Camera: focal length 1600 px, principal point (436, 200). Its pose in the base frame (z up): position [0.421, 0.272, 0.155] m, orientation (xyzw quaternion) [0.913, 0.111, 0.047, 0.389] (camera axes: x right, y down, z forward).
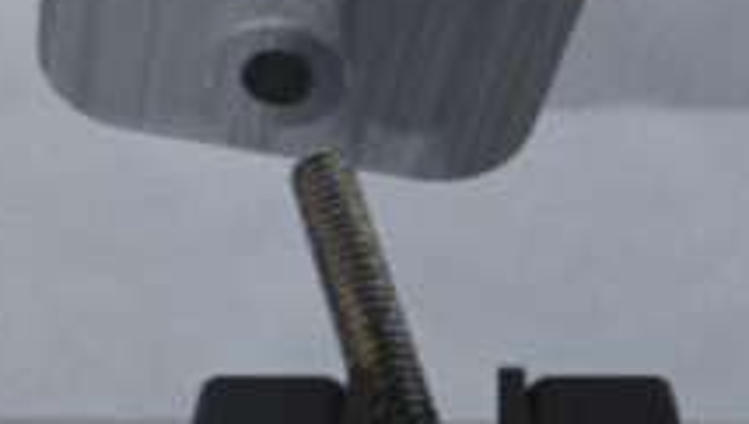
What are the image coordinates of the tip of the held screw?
(320, 170)

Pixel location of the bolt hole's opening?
(277, 78)

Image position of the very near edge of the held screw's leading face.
(322, 146)

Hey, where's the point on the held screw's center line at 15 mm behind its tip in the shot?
(359, 291)

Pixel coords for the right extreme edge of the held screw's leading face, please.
(351, 167)

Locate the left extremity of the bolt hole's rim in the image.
(239, 74)

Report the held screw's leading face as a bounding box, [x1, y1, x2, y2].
[288, 146, 351, 193]

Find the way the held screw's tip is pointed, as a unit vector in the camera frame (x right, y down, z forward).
[-0.26, -0.68, 0.68]

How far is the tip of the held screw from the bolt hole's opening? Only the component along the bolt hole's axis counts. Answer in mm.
7 mm

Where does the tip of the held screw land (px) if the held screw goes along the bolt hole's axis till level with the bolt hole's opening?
(324, 114)

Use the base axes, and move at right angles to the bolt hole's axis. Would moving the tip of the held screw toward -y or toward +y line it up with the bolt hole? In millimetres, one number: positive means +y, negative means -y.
3

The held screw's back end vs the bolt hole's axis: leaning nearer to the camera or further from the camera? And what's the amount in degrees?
3° nearer

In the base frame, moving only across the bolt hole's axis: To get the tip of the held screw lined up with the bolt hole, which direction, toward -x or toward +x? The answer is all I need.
-x

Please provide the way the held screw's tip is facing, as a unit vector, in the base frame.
[-0.25, -0.08, -0.96]

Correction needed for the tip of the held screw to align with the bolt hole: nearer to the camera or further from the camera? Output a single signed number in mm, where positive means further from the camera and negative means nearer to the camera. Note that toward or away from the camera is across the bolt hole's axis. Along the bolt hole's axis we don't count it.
-4

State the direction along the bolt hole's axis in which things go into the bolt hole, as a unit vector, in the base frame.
[0.00, 0.00, -1.00]

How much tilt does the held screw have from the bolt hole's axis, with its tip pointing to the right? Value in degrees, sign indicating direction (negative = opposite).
-15
